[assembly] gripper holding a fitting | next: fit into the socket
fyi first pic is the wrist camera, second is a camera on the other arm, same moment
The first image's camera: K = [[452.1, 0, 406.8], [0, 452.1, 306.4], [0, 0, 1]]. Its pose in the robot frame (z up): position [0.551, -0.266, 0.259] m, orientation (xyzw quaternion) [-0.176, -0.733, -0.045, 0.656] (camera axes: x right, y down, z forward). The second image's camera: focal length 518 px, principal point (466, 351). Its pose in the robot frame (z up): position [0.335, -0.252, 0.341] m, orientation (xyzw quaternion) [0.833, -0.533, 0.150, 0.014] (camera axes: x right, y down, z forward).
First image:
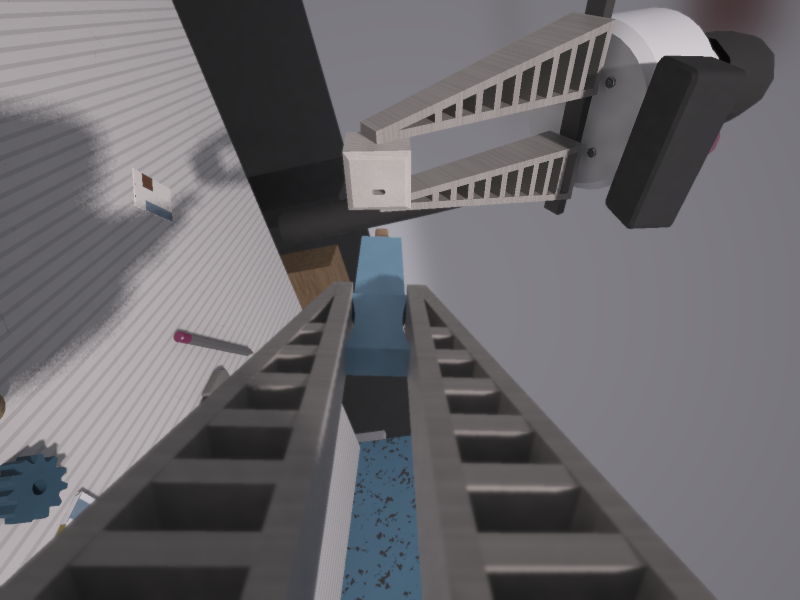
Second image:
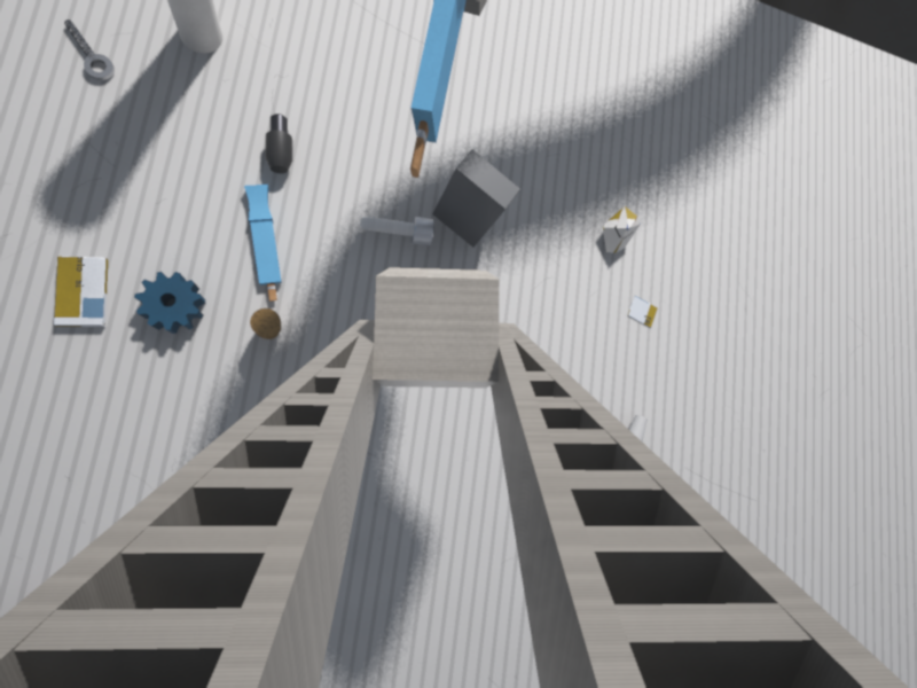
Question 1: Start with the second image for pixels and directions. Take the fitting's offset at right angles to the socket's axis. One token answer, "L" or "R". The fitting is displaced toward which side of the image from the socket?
L

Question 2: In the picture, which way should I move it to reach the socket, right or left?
right

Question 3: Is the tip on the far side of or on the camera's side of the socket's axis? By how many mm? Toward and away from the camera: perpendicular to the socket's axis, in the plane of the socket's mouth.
1.4 mm to the camera's side

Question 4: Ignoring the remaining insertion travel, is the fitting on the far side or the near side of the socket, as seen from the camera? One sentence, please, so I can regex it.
It is on the near side.

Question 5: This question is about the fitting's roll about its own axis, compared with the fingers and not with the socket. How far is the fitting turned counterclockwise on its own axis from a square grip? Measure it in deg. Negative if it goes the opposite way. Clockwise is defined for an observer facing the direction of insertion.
0

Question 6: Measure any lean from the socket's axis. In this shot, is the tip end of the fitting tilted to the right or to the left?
It's tilted to the left.

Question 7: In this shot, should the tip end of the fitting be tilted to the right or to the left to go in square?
It should be tilted to the right.

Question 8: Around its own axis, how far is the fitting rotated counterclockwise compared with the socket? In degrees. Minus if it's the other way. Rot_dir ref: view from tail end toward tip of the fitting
-4
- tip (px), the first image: (381, 230)
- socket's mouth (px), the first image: (378, 192)
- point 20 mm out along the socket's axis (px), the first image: (377, 218)
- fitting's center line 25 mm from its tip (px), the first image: (380, 261)
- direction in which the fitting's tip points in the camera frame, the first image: [-0.03, -0.52, 0.86]
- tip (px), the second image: (414, 172)
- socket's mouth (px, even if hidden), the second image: (423, 281)
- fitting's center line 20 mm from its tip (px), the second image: (431, 90)
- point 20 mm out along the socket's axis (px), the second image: (425, 194)
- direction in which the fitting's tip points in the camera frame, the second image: [-0.18, 0.98, -0.12]
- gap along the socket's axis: 24.3 mm
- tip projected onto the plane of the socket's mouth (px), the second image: (411, 279)
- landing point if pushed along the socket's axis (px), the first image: (382, 197)
